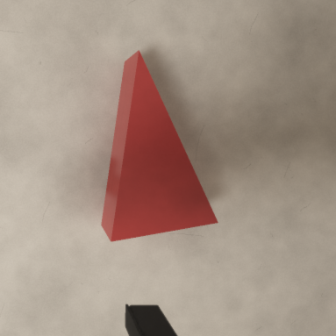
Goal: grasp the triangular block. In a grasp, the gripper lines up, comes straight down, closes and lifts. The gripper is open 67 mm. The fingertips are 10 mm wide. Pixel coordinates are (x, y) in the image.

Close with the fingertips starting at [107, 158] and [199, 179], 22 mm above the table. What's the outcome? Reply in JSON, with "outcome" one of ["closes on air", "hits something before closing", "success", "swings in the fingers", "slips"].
{"outcome": "success"}
